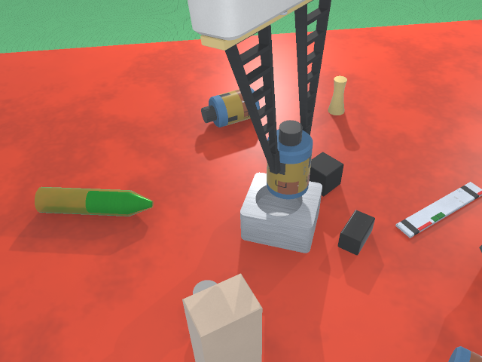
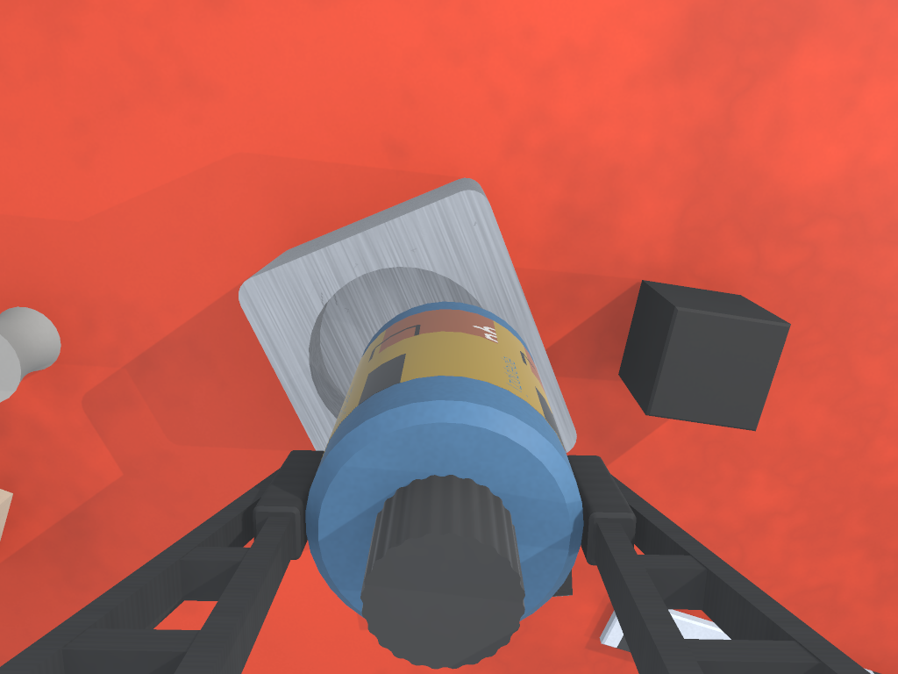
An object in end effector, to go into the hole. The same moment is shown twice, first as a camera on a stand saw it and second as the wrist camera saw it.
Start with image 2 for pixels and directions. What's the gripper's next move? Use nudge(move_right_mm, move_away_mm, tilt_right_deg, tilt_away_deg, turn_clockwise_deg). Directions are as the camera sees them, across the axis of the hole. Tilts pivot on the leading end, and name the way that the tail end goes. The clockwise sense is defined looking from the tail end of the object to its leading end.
nudge(-9.4, -0.9, 0, 0, 0)
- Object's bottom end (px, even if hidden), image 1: (287, 186)
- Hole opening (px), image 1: (278, 198)
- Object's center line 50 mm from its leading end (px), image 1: (290, 140)
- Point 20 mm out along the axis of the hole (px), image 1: (279, 181)
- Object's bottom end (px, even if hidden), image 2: (447, 385)
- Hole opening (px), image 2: (404, 360)
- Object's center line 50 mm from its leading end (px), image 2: (444, 533)
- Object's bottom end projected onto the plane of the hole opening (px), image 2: (447, 369)
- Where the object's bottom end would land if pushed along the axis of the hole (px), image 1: (286, 193)
